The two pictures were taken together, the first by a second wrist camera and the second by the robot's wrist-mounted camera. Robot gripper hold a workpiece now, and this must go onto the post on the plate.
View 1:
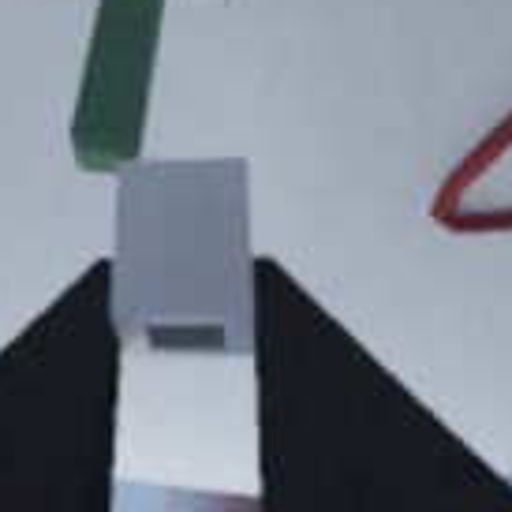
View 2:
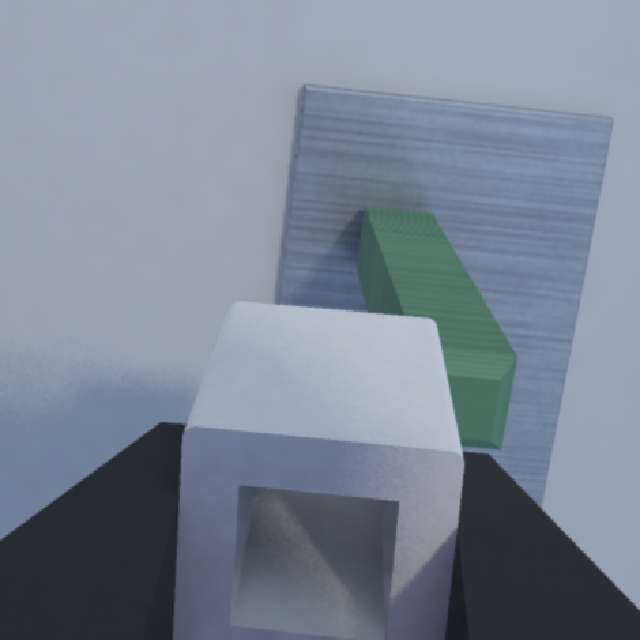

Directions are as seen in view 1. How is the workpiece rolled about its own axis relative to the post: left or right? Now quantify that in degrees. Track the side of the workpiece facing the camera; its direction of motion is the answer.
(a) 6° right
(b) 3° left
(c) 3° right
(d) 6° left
b
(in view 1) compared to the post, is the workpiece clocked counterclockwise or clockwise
counterclockwise
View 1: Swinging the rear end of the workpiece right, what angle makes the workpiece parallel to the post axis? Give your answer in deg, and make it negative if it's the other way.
-5
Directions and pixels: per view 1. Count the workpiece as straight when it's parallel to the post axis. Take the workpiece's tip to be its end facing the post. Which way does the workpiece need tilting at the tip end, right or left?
Right
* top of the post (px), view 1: (102, 163)
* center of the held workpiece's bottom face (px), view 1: (186, 188)
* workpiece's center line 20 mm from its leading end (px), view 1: (186, 324)
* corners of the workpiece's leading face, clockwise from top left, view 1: (117, 158), (247, 155), (248, 214), (132, 217)
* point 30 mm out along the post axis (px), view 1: (66, 364)
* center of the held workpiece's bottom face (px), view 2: (325, 404)
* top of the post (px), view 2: (462, 407)
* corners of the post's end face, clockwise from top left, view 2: (434, 373), (500, 380), (490, 441), (425, 434)
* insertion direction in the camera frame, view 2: [-0.02, -0.21, 0.98]
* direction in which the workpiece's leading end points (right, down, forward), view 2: [0.08, -0.20, 0.98]
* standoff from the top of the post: 2.6 mm
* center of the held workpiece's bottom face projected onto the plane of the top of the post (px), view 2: (324, 390)
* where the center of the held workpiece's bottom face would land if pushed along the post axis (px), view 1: (188, 172)
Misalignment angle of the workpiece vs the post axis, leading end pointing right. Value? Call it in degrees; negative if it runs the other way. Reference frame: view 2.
5
